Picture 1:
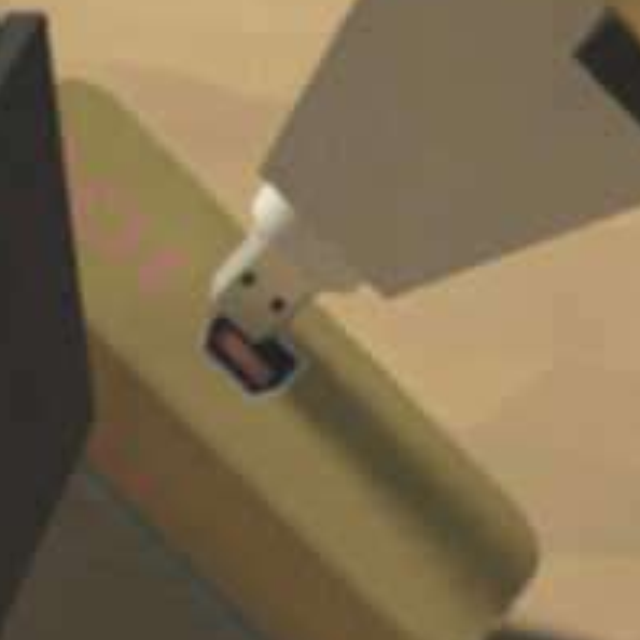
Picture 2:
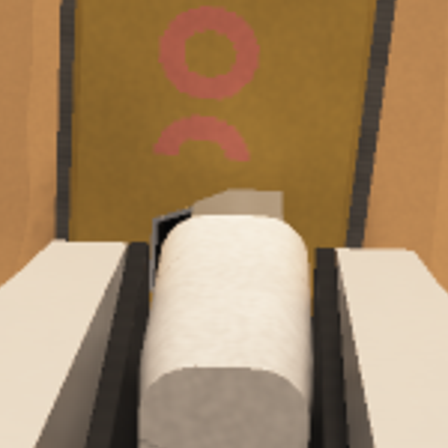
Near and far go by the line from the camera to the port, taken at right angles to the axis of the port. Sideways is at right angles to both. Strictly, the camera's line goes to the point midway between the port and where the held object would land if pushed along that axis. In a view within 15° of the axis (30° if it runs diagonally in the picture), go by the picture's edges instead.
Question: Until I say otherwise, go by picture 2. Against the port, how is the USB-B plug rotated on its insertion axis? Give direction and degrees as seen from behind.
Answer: Anticlockwise 4°

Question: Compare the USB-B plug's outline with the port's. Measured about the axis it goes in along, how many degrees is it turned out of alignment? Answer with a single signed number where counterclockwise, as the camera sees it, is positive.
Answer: +4 degrees

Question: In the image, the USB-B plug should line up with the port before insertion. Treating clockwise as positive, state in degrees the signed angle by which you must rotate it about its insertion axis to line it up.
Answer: +4°

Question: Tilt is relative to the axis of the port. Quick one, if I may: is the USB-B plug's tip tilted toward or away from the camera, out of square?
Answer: Away

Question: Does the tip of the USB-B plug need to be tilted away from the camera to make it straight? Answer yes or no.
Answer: no

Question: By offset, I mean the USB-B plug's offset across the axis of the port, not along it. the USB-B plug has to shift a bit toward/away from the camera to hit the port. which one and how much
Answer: away, 3.2 mm

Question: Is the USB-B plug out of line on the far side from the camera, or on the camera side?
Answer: On the camera side, 3.2 mm.

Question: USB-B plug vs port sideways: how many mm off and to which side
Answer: 2.8 mm, right

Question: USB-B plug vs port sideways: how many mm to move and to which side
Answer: 2.8 mm, left

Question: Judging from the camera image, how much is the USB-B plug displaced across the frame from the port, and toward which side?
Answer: 2.8 mm toward the right
